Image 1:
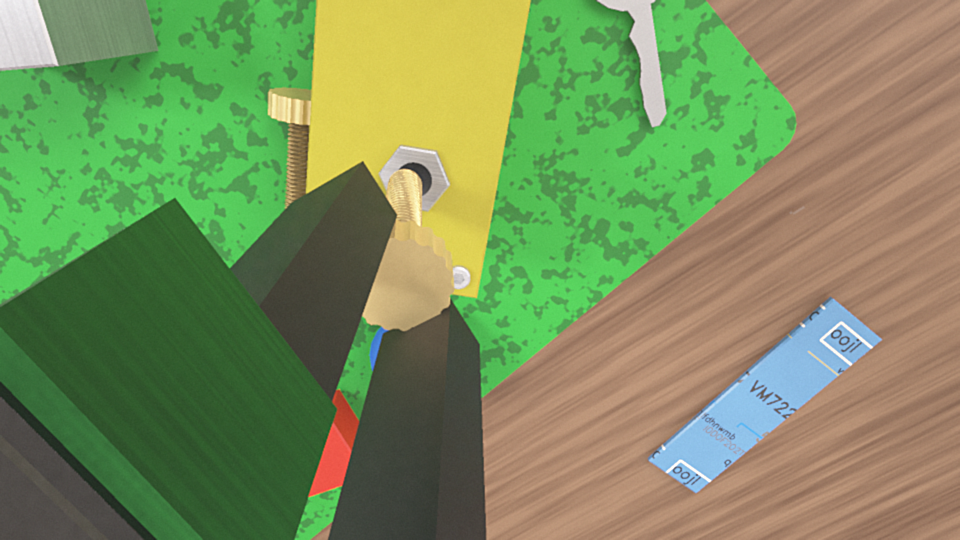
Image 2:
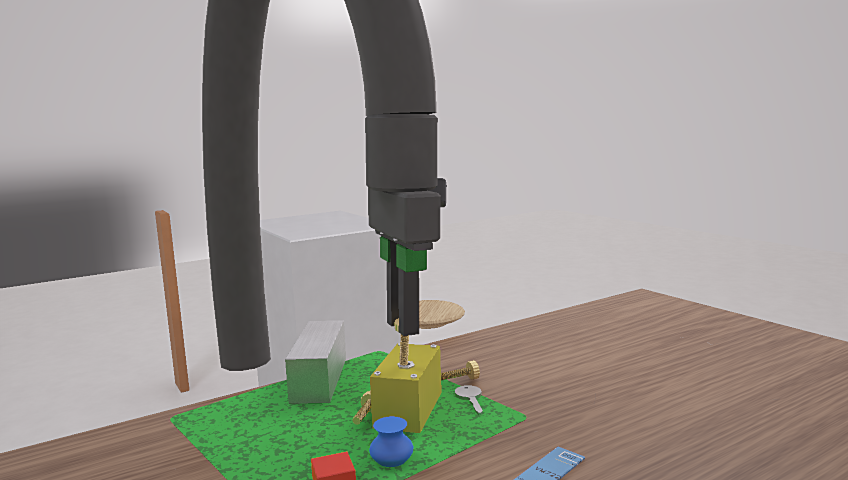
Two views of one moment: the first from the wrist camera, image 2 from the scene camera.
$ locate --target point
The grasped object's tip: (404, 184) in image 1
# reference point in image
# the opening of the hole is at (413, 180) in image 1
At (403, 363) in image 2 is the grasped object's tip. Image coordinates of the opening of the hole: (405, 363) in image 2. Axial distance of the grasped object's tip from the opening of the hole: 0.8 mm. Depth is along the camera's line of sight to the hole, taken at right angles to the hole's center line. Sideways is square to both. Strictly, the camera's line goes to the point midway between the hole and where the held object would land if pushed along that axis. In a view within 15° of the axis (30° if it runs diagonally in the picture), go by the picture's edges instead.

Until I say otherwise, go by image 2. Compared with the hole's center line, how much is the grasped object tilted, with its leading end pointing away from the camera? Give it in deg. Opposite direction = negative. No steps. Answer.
9

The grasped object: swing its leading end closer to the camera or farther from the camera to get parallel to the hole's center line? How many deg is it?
closer, 9°

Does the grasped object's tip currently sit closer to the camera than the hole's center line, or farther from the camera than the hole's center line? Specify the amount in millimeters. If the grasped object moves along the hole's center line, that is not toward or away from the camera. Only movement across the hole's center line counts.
closer, 1 mm
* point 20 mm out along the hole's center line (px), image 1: (402, 206)
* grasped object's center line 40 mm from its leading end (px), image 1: (399, 277)
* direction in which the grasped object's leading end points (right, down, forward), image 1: [-0.06, -0.52, 0.85]
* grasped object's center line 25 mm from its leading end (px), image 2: (404, 339)
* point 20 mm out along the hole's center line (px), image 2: (405, 343)
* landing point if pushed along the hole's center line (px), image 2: (403, 364)
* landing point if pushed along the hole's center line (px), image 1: (405, 183)
